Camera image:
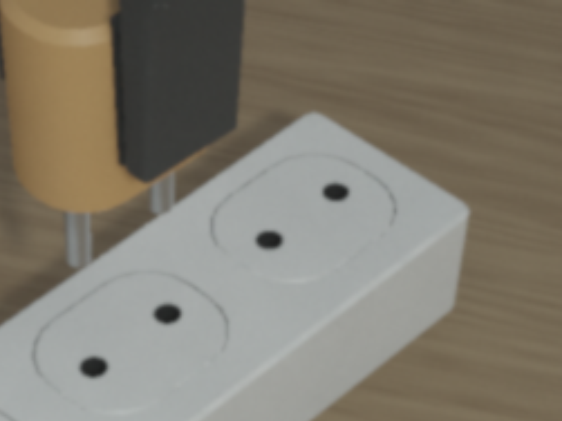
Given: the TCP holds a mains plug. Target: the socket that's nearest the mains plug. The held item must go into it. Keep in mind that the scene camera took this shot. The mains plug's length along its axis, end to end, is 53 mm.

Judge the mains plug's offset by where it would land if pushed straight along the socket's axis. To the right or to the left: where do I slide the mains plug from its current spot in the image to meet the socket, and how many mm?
To the right, 0.9 mm
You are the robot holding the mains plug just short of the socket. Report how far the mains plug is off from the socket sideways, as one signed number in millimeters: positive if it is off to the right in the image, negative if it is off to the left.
-0.9 mm
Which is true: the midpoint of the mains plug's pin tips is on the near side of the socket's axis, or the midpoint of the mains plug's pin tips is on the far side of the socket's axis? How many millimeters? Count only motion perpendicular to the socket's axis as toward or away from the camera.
0.8 mm to the near side
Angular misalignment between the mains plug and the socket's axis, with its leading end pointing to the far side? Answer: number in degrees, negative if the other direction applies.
1
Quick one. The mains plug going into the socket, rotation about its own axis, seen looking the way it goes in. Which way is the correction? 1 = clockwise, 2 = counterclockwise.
2
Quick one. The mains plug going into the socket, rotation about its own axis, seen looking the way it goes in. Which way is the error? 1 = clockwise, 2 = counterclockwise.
1
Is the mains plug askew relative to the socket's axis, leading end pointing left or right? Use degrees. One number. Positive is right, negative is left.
-1
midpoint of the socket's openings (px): x=131, y=340
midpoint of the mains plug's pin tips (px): x=120, y=233
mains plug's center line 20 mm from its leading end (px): x=117, y=142
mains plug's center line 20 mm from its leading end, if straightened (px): x=115, y=140
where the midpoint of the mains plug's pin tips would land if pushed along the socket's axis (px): x=126, y=343
